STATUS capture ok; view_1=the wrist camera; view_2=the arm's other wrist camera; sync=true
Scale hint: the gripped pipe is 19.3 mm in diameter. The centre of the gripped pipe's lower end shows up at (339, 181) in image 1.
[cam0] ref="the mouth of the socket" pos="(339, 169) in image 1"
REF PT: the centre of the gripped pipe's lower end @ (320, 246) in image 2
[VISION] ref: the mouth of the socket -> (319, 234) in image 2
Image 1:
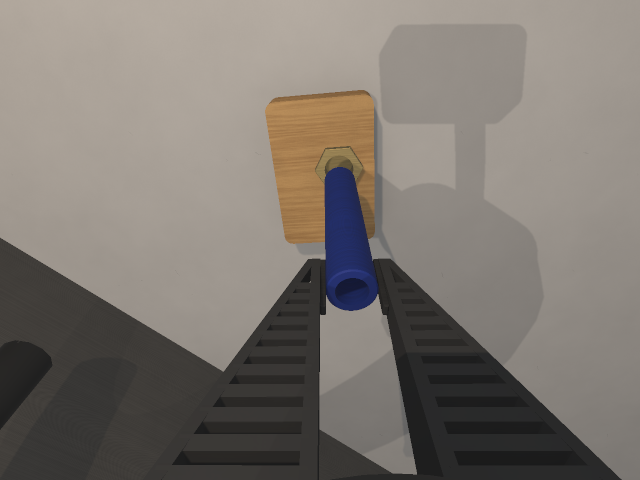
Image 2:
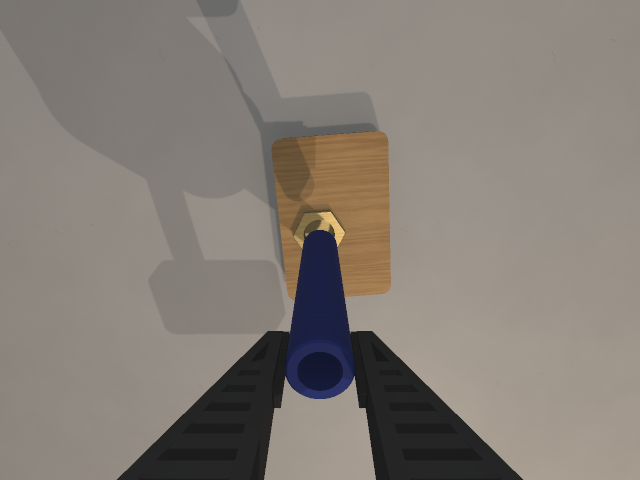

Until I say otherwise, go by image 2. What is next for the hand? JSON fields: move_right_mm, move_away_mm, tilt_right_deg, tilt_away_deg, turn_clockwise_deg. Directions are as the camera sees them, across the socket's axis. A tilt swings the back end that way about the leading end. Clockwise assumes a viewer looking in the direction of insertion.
{"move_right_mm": 0.0, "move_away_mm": -0.1, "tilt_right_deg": 1, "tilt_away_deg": 0, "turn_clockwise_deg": 0}
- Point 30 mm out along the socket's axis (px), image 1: (339, 186)
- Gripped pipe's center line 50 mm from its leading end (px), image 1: (343, 217)
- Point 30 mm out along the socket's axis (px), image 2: (320, 250)
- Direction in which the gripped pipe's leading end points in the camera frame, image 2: [0.00, -0.30, 0.96]
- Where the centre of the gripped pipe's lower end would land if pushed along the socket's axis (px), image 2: (319, 235)
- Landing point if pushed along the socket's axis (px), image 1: (339, 169)
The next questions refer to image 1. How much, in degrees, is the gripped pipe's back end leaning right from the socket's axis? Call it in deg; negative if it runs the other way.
+1
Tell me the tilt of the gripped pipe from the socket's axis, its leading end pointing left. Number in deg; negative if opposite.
+1
